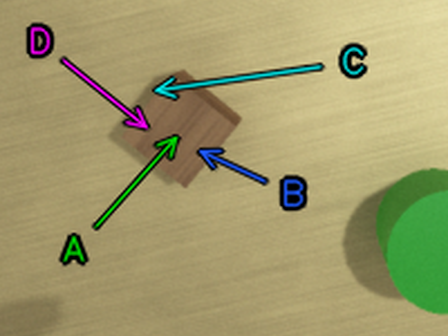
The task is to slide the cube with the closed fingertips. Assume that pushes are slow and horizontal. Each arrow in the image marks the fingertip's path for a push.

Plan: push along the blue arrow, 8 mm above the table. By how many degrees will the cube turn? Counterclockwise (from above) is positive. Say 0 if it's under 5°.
-20
